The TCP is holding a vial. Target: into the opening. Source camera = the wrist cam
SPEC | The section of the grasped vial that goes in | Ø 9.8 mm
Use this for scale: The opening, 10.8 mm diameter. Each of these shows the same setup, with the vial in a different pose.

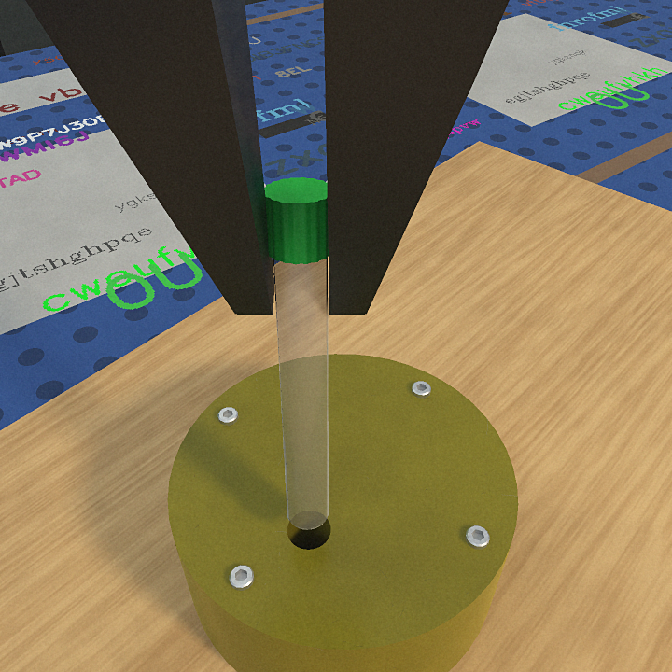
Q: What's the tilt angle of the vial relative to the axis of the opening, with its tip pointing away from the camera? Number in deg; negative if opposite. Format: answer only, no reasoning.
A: -9
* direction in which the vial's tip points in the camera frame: [0.00, 0.84, 0.55]

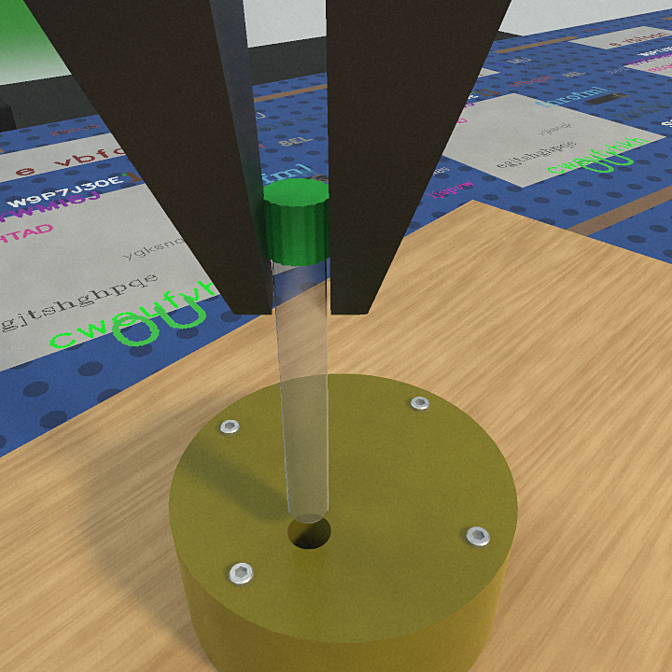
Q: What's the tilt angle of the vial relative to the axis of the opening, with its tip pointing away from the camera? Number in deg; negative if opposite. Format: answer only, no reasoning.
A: 0
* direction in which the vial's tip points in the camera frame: [0.00, 0.82, 0.58]

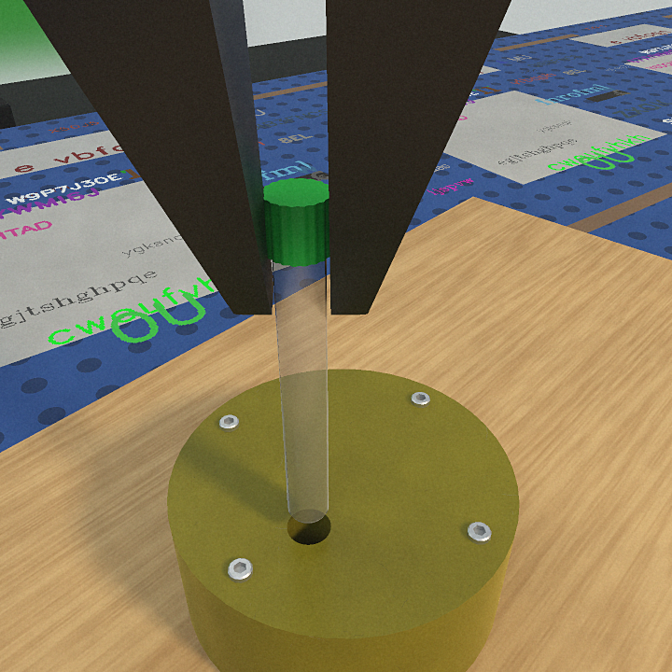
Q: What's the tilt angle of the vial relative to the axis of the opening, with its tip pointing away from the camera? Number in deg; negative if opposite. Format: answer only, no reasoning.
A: 0
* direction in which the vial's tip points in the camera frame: [0.00, 0.82, 0.58]

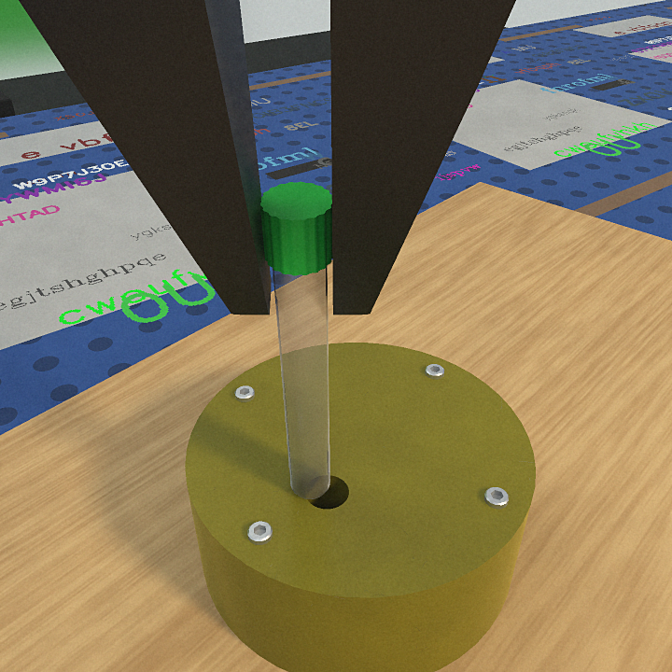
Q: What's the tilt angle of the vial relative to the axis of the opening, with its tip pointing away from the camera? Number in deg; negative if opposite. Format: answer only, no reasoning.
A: 7
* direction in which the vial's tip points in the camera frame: [0.00, 0.74, 0.68]

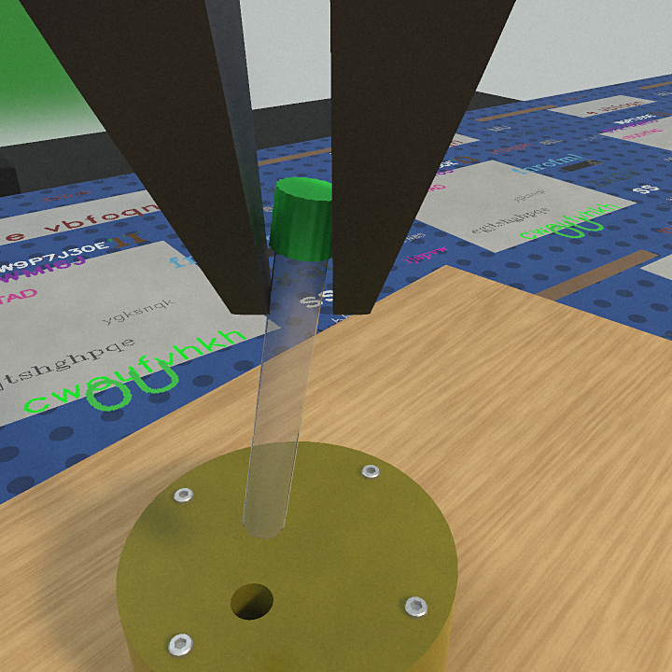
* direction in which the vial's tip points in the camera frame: [-0.16, 0.86, 0.49]

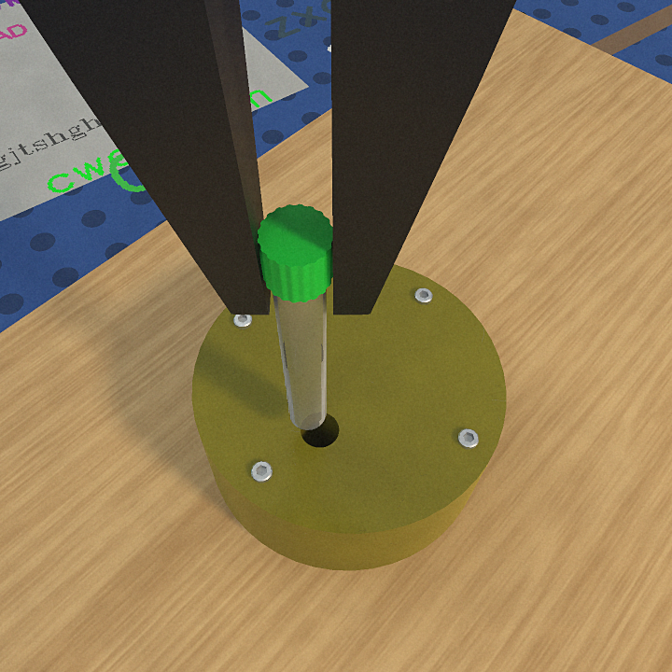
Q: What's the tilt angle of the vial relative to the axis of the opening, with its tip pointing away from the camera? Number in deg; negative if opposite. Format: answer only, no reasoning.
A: 6
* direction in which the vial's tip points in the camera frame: [-0.01, 0.46, 0.89]
